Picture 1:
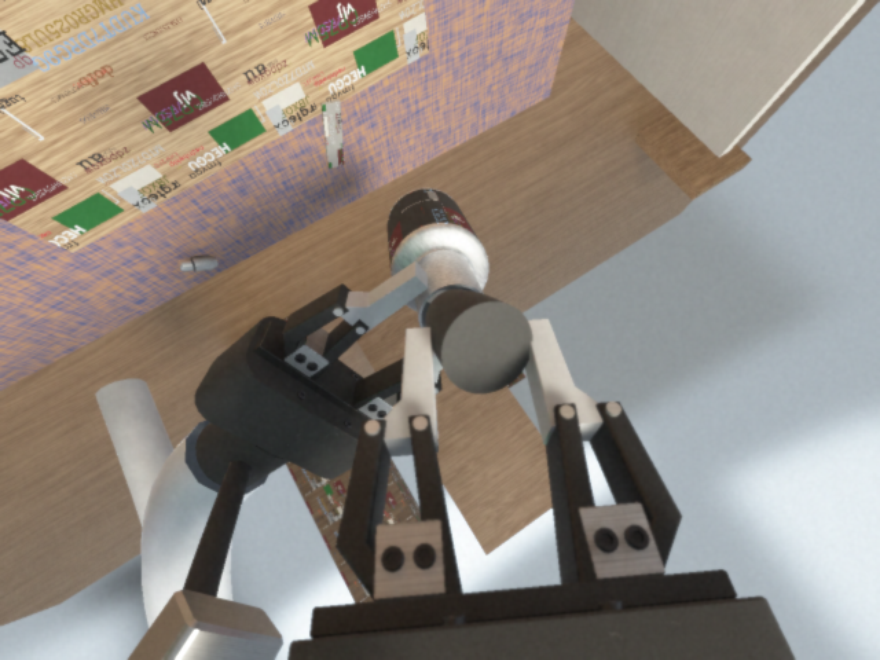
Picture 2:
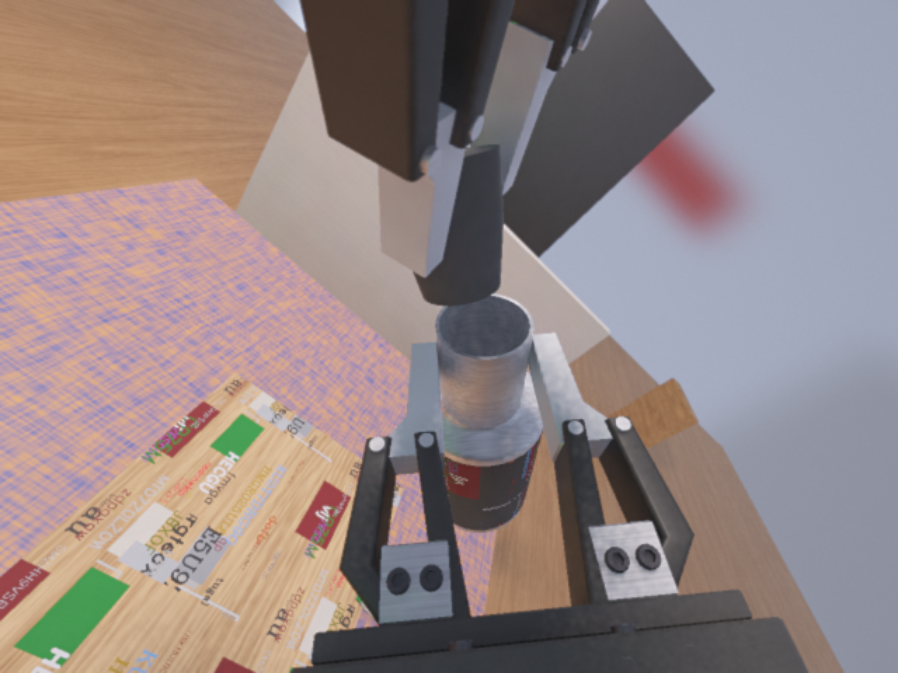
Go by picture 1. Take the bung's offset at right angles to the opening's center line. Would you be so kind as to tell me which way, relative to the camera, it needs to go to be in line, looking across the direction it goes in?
Away from the camera
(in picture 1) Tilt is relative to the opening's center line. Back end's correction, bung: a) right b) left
b
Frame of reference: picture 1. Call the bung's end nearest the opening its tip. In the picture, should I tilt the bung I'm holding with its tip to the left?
No
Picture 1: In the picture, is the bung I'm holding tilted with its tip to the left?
Yes
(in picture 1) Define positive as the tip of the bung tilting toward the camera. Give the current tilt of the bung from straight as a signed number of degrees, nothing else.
-13
